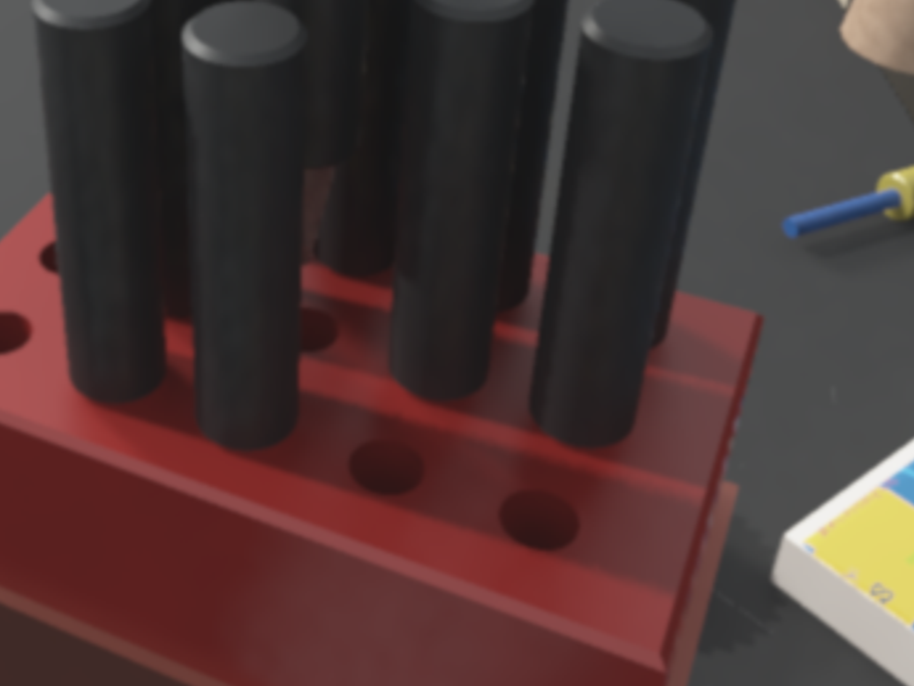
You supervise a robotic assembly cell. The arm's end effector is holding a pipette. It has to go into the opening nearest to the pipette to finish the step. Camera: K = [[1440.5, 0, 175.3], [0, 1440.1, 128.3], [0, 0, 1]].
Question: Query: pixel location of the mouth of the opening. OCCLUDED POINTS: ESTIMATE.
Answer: (305, 329)
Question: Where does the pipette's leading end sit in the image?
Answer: (302, 262)
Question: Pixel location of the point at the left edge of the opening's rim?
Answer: (271, 328)
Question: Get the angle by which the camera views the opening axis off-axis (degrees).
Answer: 49
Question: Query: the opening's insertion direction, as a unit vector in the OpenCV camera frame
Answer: [0.03, 0.84, 0.55]
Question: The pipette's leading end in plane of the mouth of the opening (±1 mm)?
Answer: No
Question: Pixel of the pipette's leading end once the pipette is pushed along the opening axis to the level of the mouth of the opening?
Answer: (300, 332)
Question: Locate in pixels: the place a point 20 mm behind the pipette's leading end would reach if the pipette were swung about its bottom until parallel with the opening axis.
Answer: (304, 149)
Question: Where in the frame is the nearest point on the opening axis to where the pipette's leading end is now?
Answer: (307, 259)
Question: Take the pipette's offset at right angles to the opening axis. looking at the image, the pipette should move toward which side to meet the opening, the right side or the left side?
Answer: the right side
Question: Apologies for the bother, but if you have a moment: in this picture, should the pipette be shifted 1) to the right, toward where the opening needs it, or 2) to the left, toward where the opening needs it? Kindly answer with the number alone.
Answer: 1
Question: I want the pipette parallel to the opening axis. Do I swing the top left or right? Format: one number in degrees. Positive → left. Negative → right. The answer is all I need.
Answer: 1
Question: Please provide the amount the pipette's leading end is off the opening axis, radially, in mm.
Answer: 1.1
